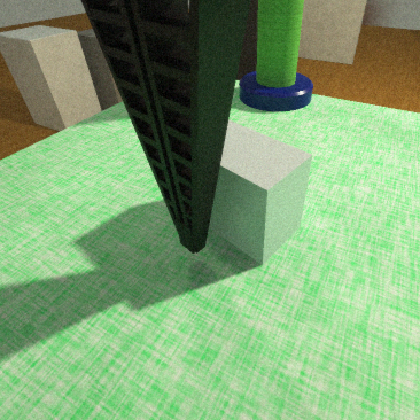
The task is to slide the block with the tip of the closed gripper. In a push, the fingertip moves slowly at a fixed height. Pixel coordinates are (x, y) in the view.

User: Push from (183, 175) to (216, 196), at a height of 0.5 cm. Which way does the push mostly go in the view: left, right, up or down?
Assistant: right

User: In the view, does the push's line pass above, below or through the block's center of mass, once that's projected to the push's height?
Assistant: Through it

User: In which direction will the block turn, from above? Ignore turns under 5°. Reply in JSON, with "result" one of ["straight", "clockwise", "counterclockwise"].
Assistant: {"result": "straight"}
